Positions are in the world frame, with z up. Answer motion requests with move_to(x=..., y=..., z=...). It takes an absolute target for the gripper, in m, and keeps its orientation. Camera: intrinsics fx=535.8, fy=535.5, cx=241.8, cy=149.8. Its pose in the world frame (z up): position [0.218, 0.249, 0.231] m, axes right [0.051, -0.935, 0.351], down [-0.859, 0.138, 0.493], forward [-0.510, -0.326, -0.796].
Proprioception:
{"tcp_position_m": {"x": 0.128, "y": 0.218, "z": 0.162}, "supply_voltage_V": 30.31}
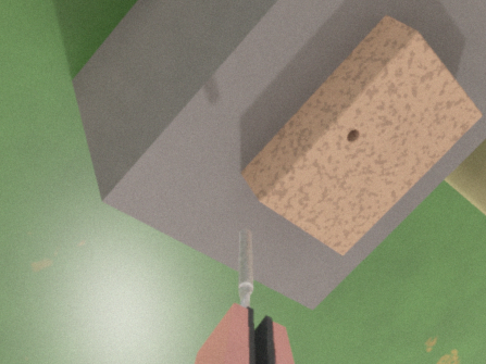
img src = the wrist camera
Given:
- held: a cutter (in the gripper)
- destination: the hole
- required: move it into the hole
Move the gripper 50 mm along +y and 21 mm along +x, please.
move_to(x=0.149, y=0.268, z=0.162)

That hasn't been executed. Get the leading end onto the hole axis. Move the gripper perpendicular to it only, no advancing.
move_to(x=0.149, y=0.184, z=0.162)
